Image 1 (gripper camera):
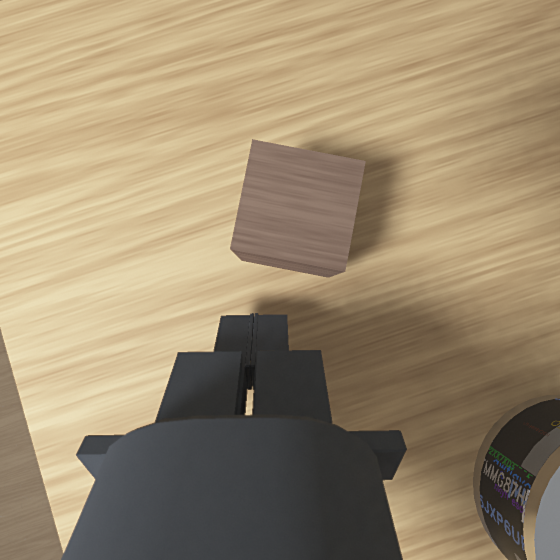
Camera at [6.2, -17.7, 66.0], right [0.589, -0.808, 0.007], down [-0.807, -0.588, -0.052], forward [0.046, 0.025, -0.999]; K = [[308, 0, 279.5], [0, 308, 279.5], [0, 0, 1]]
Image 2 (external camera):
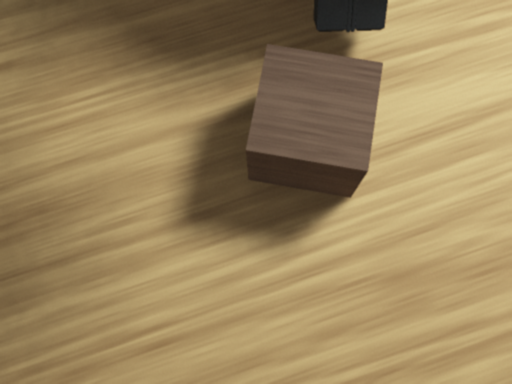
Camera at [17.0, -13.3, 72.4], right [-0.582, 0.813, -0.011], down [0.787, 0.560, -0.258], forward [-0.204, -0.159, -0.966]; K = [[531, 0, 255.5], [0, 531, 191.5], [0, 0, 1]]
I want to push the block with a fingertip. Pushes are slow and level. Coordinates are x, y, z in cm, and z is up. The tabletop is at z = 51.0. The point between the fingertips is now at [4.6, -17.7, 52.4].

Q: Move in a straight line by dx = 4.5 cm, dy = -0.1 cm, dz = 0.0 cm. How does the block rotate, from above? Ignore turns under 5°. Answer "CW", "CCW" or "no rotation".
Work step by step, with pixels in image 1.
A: The push goes from [255, 324] to [317, 245].
In image 1, it goes mostly up.
The center of mass is at [295, 217].
The push's line passes right of the center of mass.
Pushing up, right of the center of mass, turns it counterclockwise.
Answer: CCW

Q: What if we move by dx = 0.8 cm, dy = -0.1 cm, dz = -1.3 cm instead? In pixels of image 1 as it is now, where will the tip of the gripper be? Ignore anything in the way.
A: [268, 309]
